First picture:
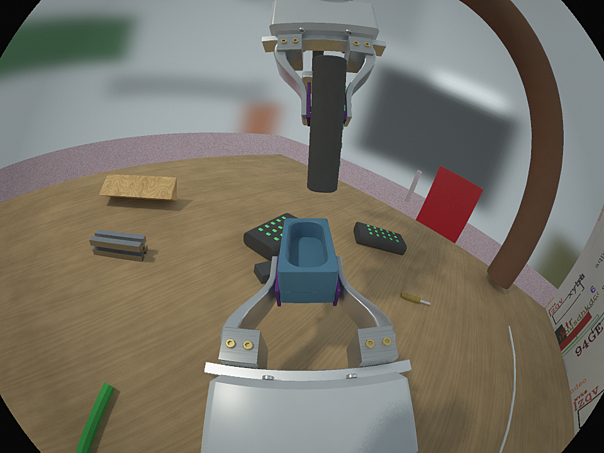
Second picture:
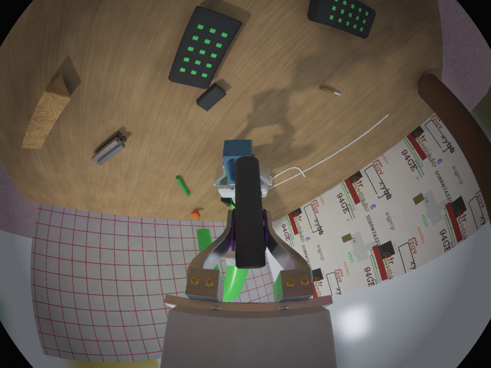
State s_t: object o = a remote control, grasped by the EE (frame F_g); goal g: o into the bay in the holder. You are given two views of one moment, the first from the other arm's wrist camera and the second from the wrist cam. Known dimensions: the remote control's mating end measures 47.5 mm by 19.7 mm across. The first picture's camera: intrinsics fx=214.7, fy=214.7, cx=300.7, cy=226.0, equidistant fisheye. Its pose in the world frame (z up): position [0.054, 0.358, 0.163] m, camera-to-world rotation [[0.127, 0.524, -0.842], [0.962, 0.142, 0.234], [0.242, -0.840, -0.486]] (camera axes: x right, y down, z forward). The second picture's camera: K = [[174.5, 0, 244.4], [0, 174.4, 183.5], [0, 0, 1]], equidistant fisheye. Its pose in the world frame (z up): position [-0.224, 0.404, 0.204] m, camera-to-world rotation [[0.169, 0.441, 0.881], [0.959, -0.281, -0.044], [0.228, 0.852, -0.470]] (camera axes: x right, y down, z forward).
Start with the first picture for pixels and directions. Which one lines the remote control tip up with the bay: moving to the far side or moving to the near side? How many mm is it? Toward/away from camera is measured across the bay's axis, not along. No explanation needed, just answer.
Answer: Near side, 38.3 mm
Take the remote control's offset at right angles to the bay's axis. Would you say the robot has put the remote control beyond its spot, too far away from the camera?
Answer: Yes
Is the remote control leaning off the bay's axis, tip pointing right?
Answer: No
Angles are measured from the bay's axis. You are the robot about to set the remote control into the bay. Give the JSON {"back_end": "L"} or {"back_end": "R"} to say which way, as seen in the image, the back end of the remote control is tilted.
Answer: {"back_end": "R"}
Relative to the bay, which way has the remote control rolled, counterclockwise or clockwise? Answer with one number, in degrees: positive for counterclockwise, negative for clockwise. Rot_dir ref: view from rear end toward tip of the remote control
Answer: -2.8
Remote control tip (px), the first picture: (321, 181)
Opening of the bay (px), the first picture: (307, 239)
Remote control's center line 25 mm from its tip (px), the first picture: (323, 147)
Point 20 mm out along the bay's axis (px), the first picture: (307, 209)
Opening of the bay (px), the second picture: (238, 171)
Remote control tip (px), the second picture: (246, 171)
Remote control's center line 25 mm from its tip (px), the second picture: (247, 196)
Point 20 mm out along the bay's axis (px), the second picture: (238, 186)
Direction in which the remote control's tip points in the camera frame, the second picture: [-0.02, -0.87, 0.49]
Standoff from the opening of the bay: 25.1 mm
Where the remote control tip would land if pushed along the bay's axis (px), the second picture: (246, 150)
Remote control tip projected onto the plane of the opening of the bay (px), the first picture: (319, 213)
